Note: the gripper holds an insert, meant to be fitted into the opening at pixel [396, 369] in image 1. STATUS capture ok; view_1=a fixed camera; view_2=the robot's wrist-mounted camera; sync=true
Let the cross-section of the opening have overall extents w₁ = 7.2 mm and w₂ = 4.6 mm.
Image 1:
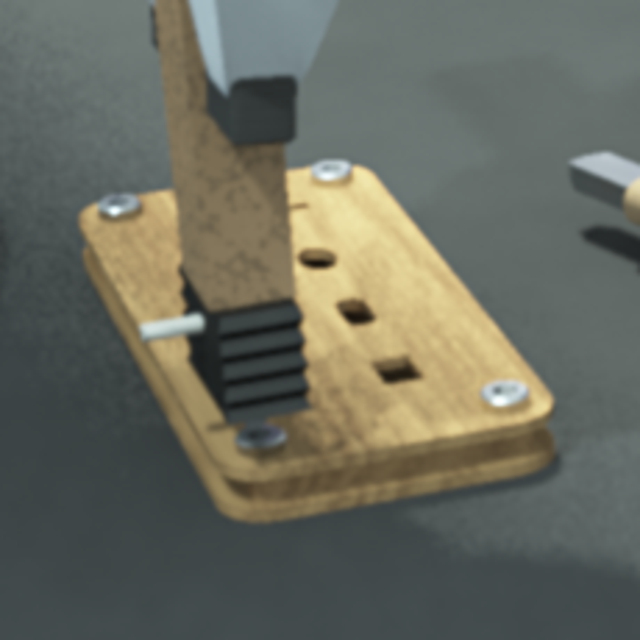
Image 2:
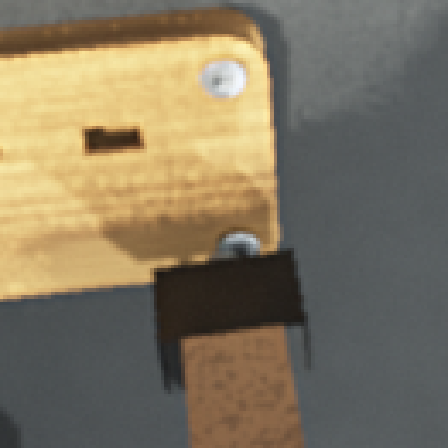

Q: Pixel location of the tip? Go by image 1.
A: (252, 424)
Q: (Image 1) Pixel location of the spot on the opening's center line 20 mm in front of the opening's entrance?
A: (384, 208)
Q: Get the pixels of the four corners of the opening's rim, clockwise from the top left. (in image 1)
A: (369, 360), (407, 354), (424, 377), (386, 384)
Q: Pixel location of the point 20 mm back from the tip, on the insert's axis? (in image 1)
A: (237, 259)
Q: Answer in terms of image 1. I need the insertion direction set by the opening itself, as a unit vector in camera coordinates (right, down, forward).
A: [0.04, 0.87, 0.48]
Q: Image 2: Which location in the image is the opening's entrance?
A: (113, 140)
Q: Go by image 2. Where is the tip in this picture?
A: (222, 256)
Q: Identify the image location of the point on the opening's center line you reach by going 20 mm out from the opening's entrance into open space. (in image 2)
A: (113, 256)
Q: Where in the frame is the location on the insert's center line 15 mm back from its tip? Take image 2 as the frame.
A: (234, 345)
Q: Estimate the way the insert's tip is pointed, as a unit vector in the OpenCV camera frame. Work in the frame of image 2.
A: [-0.10, -0.50, 0.86]
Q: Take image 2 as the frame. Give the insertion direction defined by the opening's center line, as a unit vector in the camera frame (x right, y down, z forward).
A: [-0.08, -0.50, 0.86]
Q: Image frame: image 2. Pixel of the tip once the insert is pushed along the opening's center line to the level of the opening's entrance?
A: (221, 246)
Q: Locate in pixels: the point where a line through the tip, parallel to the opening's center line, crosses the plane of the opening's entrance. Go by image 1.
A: (254, 440)
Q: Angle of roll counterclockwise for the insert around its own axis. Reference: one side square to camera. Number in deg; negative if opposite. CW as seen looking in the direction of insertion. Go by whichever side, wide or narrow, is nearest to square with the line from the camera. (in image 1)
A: 13
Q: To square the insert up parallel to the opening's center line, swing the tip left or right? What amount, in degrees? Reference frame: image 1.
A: 0 degrees
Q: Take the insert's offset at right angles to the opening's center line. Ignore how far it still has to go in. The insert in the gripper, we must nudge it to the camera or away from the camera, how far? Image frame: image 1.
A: Away from the camera, 16.3 mm.
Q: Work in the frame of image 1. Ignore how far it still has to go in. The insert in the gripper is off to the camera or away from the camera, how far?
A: To the camera, 16.3 mm.
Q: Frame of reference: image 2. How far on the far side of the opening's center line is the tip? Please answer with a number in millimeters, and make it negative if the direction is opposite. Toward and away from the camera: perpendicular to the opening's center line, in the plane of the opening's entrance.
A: 19.4
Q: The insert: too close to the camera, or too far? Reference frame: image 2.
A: Too far
